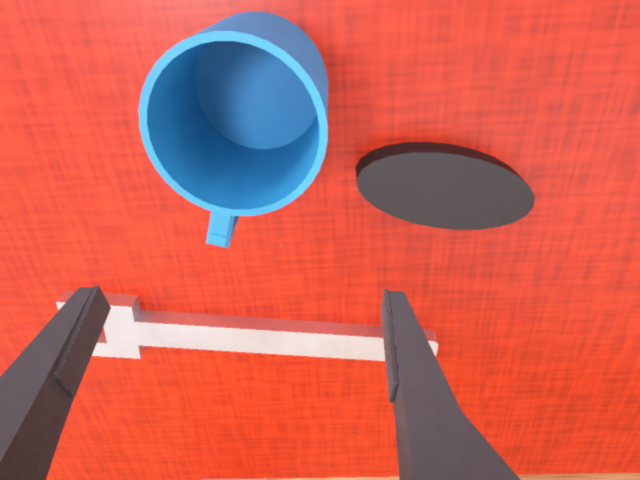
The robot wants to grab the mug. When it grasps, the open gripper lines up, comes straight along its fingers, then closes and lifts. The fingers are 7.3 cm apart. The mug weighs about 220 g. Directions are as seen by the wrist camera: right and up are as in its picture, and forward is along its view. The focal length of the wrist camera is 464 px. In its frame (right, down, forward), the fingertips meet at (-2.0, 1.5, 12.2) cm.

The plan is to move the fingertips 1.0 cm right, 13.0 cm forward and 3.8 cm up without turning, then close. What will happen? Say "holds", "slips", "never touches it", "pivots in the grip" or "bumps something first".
bumps something first
